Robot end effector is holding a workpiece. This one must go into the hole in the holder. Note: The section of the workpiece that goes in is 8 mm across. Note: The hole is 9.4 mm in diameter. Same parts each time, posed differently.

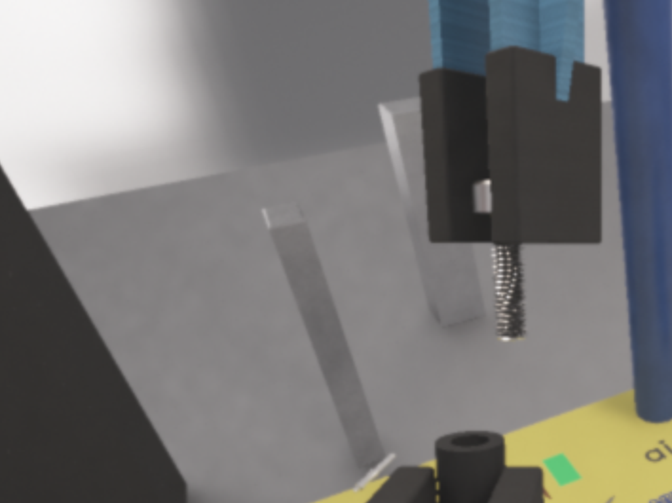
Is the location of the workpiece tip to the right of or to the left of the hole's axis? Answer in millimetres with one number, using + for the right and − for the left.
11

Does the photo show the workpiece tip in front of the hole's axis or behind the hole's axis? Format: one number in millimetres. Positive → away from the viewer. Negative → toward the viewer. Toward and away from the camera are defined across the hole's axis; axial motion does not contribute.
4

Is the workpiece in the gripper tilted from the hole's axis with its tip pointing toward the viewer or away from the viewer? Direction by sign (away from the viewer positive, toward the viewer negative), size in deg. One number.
0
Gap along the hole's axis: 24 mm

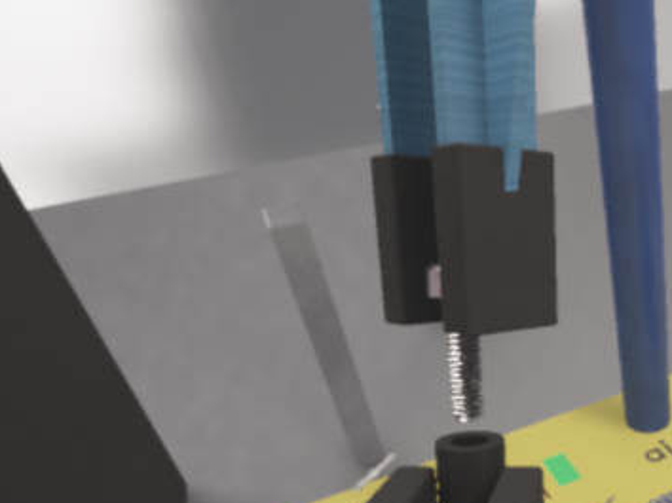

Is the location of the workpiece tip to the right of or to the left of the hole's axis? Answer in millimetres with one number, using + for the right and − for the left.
0

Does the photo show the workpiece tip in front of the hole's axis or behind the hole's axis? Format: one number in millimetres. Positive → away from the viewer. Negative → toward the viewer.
0

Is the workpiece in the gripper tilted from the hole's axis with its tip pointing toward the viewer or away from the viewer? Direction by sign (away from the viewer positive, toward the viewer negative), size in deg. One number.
0
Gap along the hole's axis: 6 mm

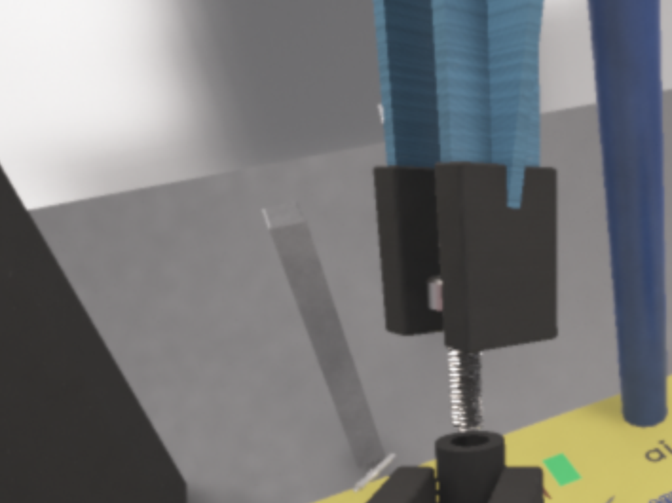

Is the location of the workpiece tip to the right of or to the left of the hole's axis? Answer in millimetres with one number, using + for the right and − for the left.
0

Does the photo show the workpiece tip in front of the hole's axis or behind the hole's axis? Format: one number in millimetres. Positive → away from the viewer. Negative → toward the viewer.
1

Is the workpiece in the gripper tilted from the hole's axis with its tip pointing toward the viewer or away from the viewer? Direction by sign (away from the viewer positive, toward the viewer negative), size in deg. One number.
2
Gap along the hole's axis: 3 mm

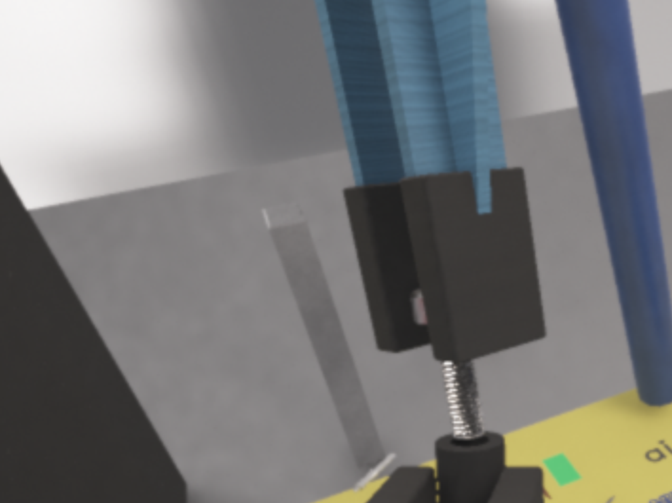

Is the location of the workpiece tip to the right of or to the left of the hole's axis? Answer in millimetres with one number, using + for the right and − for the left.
0

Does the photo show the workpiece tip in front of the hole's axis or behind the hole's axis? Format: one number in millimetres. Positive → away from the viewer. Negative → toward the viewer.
2

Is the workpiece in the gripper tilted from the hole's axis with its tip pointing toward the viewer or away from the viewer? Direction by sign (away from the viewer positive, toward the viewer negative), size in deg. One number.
2
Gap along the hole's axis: 1 mm

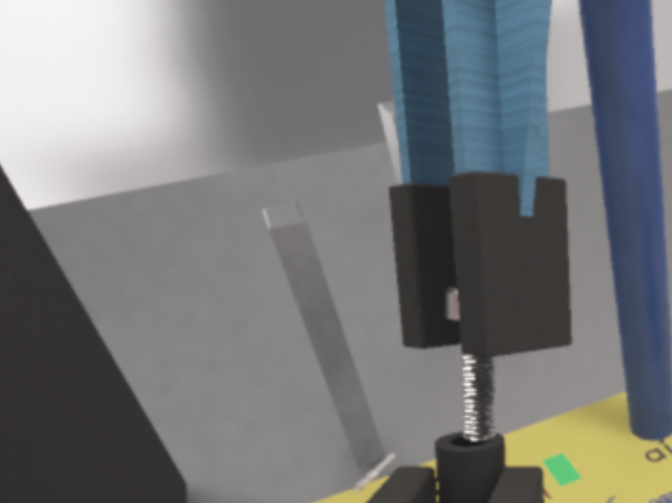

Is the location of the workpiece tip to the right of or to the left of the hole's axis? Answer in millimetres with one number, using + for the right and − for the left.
2

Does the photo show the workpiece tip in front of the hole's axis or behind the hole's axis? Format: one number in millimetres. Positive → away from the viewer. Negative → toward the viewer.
2

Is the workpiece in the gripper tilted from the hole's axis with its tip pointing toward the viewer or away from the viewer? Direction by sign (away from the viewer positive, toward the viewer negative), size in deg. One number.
-1
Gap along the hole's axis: 0 mm

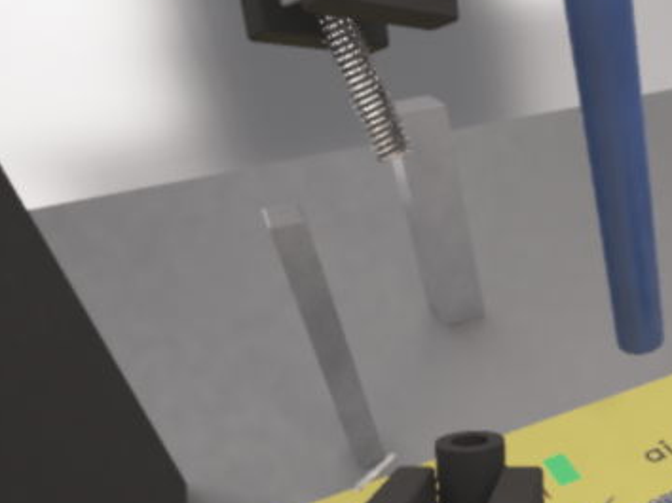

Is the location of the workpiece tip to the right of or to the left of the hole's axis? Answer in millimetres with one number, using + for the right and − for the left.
-11

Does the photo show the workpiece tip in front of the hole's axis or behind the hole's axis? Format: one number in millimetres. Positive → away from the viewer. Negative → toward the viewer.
-8

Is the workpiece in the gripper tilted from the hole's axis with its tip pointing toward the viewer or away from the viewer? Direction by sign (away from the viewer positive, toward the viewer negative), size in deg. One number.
16
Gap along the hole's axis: 63 mm

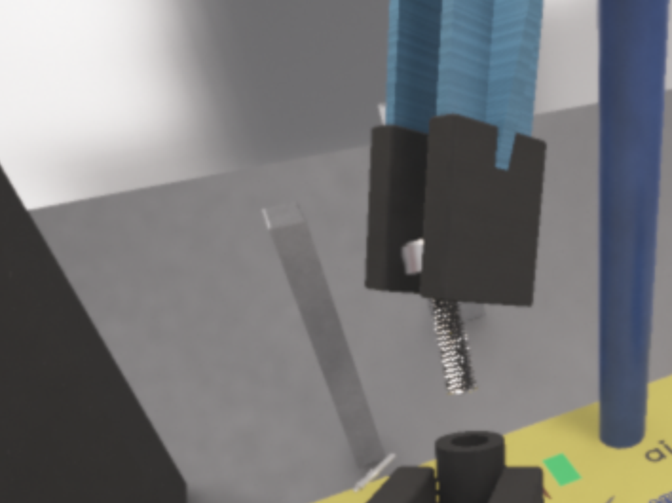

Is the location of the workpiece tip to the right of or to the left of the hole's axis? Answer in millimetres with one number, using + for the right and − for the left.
-1

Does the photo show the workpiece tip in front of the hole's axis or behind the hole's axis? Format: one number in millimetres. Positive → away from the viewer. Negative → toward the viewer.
3

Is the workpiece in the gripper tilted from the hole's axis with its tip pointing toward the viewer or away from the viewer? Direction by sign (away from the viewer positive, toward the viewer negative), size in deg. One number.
-5
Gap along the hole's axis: 11 mm

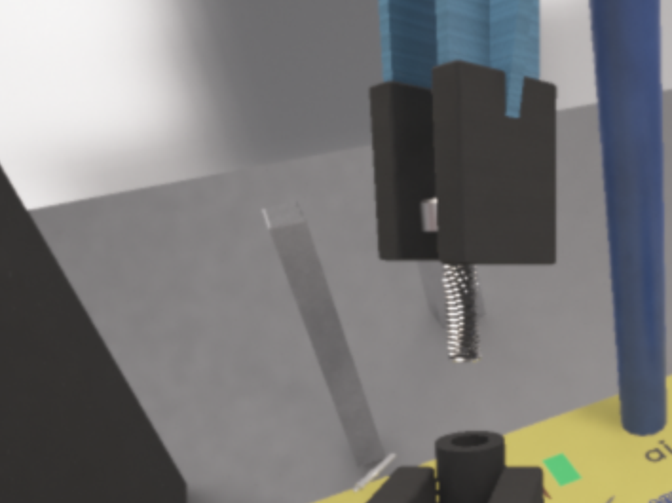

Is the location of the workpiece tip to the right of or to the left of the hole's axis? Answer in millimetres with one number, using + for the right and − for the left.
0

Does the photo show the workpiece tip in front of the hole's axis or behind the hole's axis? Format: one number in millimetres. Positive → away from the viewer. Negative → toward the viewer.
0

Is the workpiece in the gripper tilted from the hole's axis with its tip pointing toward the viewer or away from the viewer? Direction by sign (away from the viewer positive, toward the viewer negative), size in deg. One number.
0
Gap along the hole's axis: 20 mm
